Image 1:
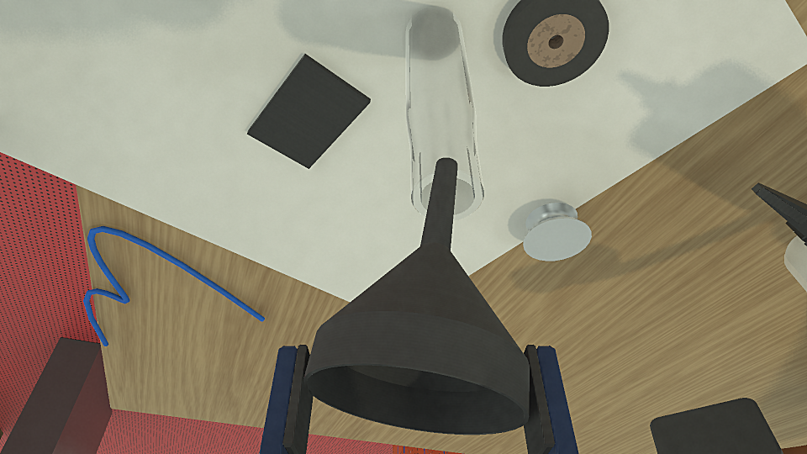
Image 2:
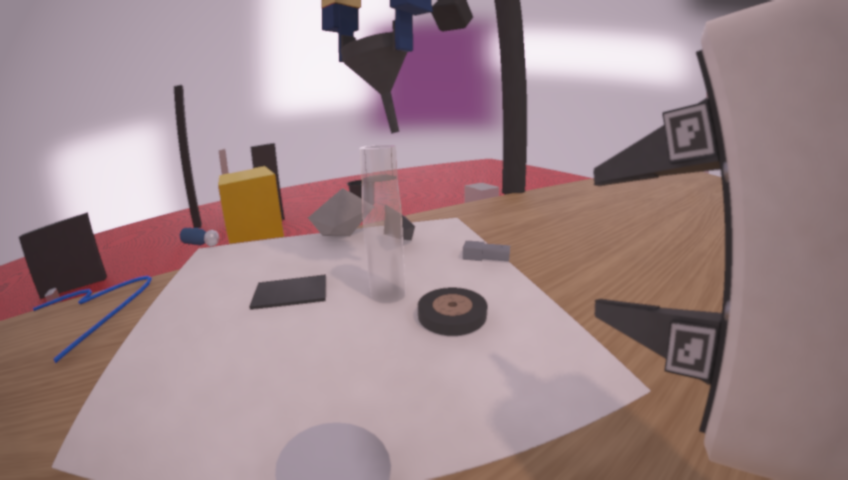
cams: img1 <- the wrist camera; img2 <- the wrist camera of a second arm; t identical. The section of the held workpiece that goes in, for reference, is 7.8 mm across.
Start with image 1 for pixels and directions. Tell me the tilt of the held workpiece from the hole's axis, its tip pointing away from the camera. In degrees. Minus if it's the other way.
-5.8
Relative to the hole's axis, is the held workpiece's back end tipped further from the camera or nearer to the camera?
further
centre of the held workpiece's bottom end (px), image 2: [395, 132]
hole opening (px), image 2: [377, 146]
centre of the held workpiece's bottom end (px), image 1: [447, 165]
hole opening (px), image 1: [447, 197]
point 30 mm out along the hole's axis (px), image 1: [453, 271]
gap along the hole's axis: 7.6 mm
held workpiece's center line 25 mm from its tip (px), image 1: [436, 237]
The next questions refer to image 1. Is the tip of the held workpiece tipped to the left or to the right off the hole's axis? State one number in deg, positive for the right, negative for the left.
9.7
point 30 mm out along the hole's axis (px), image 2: [375, 101]
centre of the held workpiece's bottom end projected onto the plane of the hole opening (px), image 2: [395, 143]
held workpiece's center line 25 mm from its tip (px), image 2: [387, 98]
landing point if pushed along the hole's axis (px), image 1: [445, 147]
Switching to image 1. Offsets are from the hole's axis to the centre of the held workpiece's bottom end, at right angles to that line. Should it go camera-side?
No.
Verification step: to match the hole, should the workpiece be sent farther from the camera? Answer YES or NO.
YES
